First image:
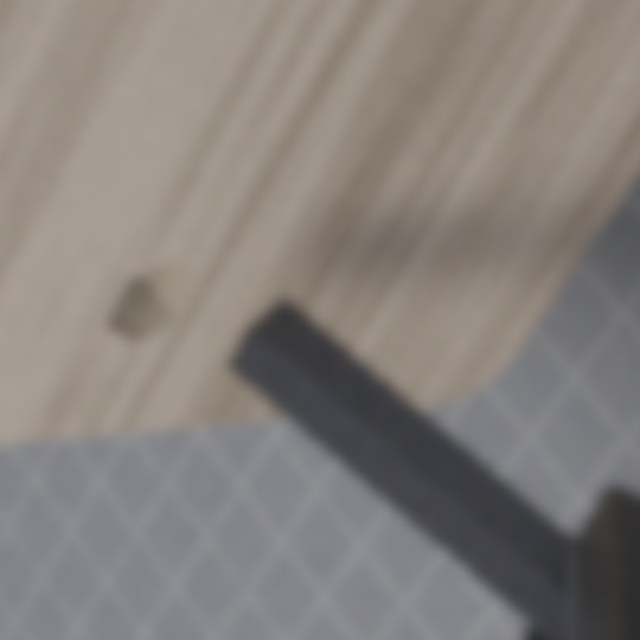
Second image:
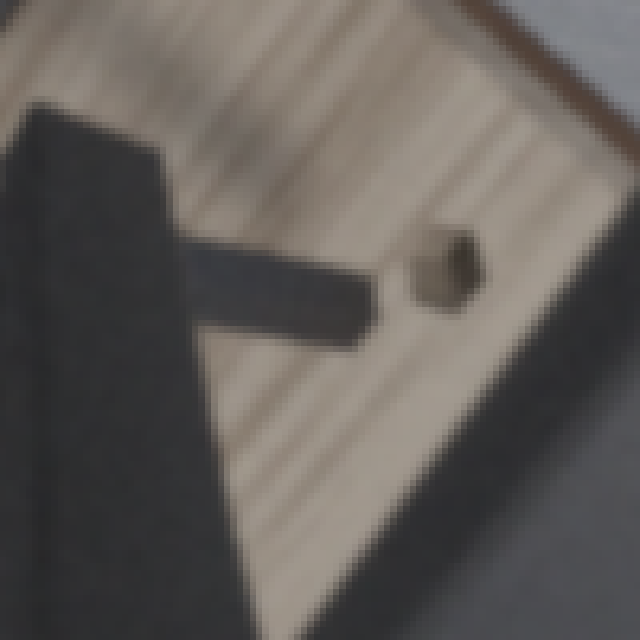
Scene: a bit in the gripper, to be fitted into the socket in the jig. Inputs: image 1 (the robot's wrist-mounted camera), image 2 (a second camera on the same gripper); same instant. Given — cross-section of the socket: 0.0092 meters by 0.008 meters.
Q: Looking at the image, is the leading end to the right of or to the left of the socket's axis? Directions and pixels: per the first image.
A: Right
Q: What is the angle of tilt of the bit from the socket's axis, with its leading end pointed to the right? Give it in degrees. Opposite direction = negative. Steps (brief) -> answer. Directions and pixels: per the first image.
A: Leading end at (259, 333)
30 mm back along its center line: (546, 575)
If it were straight, that would be at (483, 604)
The difference has a component of 69.8 px to the right
At about 13.06 px/mm, that's 69.8 / 13.06 = 5.3 mm
Its tail end leans asin(5.3 / 30) = 10° that way, so its leading end points to the left
Answer: -10
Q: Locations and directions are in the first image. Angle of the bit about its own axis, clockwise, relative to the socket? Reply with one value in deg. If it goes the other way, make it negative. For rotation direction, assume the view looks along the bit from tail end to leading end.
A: -1
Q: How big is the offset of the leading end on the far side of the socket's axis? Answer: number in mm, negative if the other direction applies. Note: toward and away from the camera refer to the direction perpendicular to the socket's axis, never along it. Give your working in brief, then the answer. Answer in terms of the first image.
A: The first image: leading end at (259, 333), socket at (153, 301)
The second image: leading end at (350, 310), socket at (444, 268)
Let g be the gap along the axis, d the offset away from the first image's camera, and s the offset to the right in the first image
s ≈ 5.0 mm
In the first image it looks 6.9 mm out along the axis: 0.83 g + 0.56 d - 0.01 s = 6.9
In the second image it looks 2.8 mm across the axis (down is positive): -1.0 d + 0.1 s = 2.8
Solving: g = 9.9 mm, d = -2.3 mm
Answer: -2.3
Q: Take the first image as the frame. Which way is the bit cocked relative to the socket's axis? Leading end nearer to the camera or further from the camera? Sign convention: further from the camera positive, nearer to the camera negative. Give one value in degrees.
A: -13
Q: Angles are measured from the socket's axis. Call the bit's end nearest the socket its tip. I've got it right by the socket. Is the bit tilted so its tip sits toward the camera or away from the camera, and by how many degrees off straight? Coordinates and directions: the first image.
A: Tip toward the camera, 13°
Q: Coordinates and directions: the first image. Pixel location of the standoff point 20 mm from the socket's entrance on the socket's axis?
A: (291, 471)
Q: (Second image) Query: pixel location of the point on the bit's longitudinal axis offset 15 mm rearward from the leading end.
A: (234, 287)
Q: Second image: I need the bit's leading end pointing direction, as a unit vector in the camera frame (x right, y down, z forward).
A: [0.74, 0.14, 0.65]
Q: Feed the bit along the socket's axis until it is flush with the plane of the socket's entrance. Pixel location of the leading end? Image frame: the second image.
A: (401, 303)
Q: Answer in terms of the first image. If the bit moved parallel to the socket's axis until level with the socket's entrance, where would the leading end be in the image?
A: (191, 251)
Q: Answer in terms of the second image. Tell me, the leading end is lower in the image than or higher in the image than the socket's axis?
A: Lower
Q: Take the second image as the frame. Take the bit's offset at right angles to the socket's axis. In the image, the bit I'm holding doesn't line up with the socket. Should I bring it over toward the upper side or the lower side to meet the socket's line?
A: upper
